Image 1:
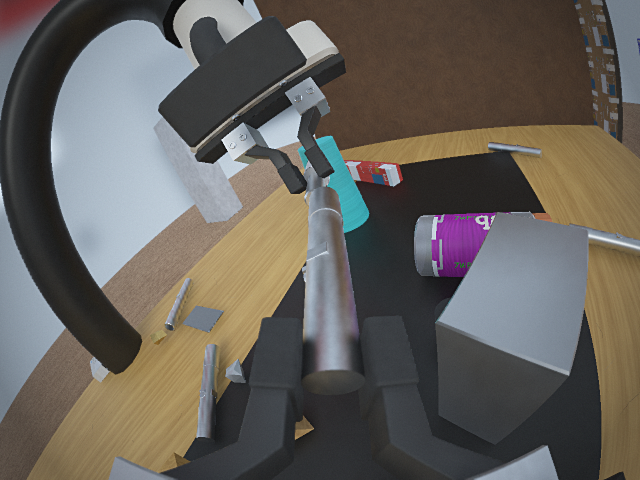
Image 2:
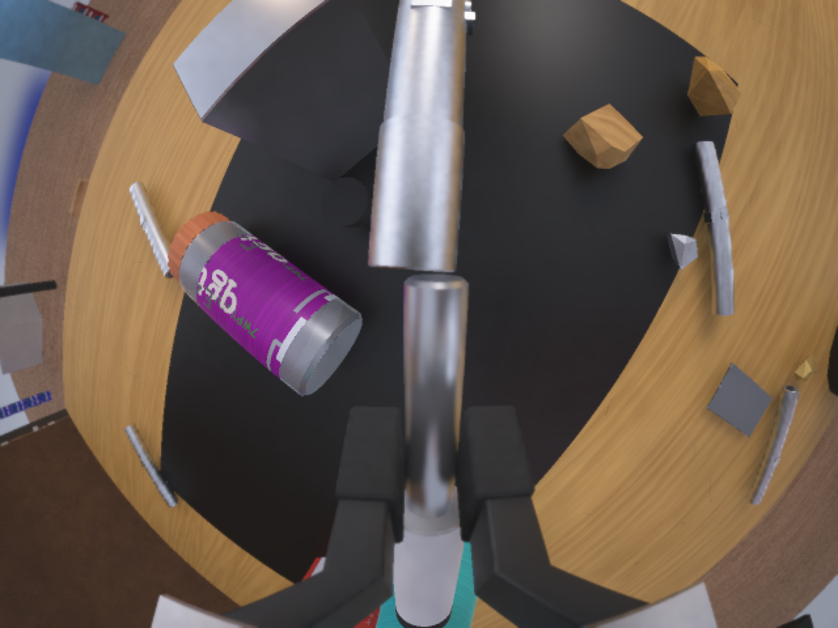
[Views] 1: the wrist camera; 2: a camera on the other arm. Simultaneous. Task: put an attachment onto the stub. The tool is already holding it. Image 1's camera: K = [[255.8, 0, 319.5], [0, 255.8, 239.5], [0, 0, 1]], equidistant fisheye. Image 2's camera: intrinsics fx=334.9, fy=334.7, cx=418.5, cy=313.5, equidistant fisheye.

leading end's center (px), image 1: (324, 199)
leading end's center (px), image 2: (412, 268)
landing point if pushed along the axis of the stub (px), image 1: (324, 199)
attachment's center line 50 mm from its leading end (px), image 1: (327, 268)
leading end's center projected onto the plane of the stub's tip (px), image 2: (411, 275)
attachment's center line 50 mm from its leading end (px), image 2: (432, 14)
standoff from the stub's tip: 1.0 mm

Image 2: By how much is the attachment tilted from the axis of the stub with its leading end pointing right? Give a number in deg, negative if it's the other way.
-3.4

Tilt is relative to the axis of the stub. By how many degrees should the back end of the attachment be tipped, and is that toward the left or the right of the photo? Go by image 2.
3.4°, toward the left.
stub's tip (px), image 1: (314, 199)

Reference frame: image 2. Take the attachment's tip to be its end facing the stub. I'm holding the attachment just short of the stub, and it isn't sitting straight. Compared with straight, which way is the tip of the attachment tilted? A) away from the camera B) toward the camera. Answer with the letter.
B
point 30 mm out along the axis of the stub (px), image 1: (312, 223)

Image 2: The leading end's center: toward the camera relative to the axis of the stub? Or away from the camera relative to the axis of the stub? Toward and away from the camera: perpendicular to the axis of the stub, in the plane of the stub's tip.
away

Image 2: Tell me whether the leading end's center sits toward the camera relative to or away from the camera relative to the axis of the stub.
away
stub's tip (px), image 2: (436, 277)
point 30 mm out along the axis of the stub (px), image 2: (438, 87)
